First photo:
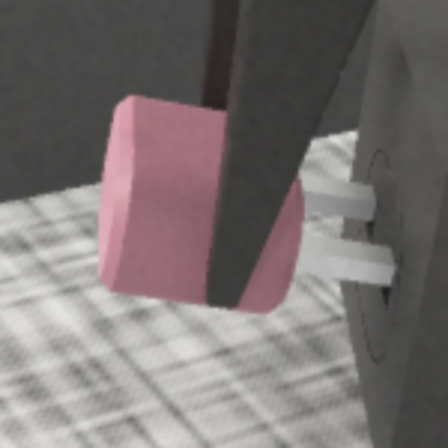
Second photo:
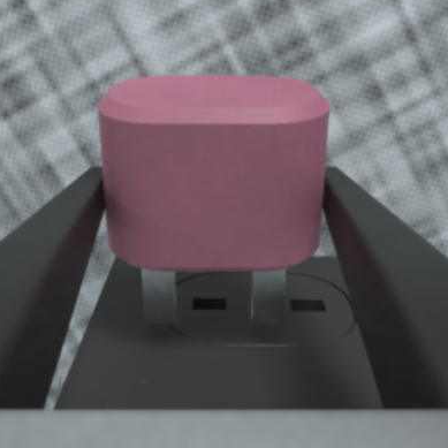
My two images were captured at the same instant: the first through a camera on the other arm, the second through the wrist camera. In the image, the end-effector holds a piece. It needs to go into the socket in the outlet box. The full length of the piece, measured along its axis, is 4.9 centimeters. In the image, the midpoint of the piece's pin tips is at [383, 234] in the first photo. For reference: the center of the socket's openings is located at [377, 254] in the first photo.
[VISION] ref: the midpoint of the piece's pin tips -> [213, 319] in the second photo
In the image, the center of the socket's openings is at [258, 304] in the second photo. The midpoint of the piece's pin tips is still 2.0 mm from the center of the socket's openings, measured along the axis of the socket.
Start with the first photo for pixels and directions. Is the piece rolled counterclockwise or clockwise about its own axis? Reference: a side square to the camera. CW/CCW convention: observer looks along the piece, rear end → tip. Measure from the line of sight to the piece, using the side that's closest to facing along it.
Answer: Clockwise

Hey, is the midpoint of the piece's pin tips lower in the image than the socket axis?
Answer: No

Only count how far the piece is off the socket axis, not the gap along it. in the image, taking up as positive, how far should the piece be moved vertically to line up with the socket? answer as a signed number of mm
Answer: -3.8 mm

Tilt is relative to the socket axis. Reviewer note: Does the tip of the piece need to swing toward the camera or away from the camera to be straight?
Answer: The tip needs to swing 4° toward the camera.

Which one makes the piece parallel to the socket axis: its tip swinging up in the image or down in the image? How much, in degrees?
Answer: 6 deg up

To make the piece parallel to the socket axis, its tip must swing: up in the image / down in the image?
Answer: Up

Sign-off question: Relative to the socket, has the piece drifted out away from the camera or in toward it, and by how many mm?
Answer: In toward the camera, 13.8 mm
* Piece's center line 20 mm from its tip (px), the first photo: [274, 216]
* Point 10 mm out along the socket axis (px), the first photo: [325, 251]
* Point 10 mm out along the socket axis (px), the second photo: [259, 263]
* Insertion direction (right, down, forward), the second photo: [-0.01, 0.96, 0.27]
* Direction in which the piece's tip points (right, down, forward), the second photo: [0.00, 0.92, 0.39]
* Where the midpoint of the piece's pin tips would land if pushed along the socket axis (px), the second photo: [213, 328]
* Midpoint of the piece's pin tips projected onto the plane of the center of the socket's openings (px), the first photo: [394, 235]

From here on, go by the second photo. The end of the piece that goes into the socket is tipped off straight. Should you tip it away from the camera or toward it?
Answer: toward

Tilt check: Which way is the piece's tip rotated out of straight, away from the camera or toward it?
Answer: The tip is rotated 7° away from the camera.

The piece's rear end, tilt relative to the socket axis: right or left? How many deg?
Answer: 0 deg

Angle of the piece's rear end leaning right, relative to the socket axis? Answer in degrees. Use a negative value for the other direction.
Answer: 0
